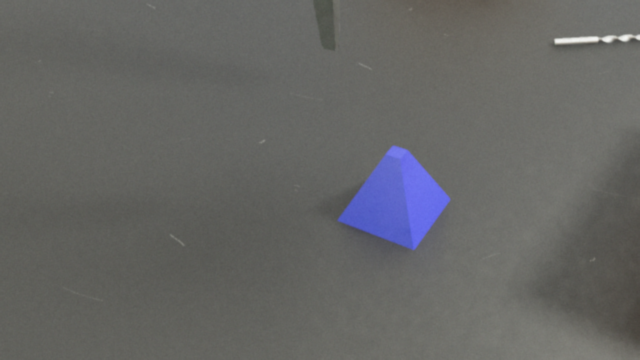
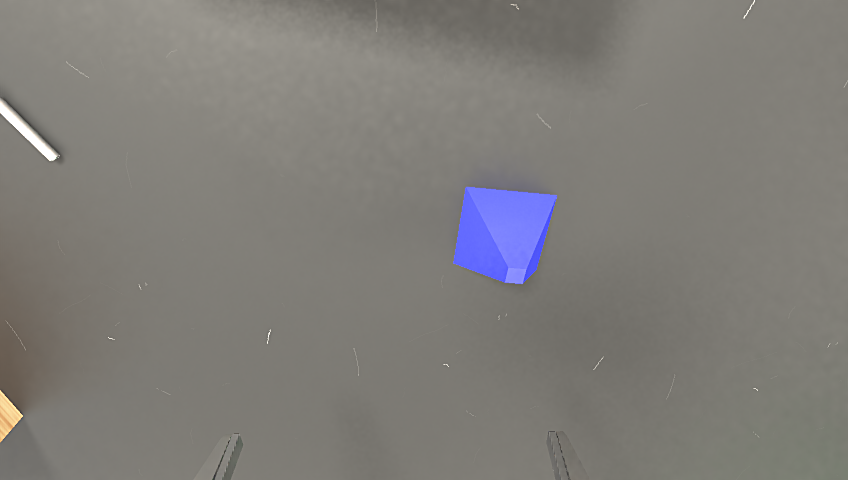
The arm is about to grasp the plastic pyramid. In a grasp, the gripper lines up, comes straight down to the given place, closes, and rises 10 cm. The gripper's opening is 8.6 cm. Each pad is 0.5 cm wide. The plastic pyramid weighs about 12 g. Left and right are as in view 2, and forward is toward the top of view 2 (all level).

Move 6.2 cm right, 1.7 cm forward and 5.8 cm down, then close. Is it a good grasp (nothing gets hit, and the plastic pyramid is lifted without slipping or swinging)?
Yes.

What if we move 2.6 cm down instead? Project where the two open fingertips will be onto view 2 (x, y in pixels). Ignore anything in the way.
(268, 368) and (529, 366)
